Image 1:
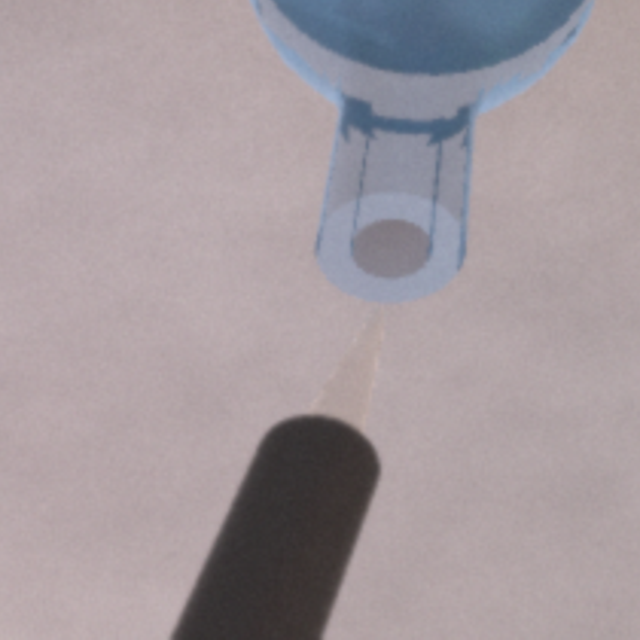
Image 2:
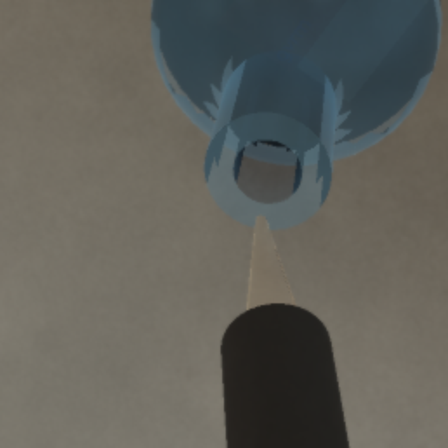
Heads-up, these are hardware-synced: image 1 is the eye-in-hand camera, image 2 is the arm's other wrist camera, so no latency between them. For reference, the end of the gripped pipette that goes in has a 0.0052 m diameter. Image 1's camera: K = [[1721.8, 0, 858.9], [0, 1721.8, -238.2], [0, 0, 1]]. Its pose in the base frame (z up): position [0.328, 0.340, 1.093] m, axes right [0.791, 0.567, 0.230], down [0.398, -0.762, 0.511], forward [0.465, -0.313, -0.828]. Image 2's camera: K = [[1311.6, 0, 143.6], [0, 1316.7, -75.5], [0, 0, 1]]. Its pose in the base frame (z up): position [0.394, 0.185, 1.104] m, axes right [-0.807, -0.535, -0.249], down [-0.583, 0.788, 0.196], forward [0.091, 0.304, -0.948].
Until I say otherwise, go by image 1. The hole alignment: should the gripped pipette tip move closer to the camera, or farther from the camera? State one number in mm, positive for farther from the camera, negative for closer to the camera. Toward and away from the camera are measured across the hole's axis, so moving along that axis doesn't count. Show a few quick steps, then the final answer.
Image 1: tip at [381, 310], hole at [391, 249]
Image 2: tip at [260, 220], hole at [267, 172]
Let g be the gap along the axis, d the offset away from image 1's camera, and s the offset to the right in image 1
s ≈ -0.2 mm
In image 1 it looks 4.9 mm out along the axis: 0.69 g + 0.72 d = 4.9
In image 2 it looks 4.5 mm out along the axis: 0.43 g - 0.9 d - 0.04 s = 4.5
Solving: g = 8.2 mm, d = -1.1 mm
Answer: 1.1
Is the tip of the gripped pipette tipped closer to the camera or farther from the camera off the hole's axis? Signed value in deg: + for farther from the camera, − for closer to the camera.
6
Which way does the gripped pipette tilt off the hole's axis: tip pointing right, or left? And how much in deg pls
10° right
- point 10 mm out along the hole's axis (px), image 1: [380, 336]
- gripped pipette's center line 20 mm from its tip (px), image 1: [308, 489]
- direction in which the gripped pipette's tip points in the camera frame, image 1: [0.00, -0.34, 0.94]
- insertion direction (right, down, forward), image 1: [-0.15, -0.47, 0.87]
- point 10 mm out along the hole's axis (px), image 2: [259, 219]
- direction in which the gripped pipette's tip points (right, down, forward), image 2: [0.01, -0.39, 0.92]
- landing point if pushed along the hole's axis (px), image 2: [267, 181]
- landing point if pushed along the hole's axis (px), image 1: [389, 240]
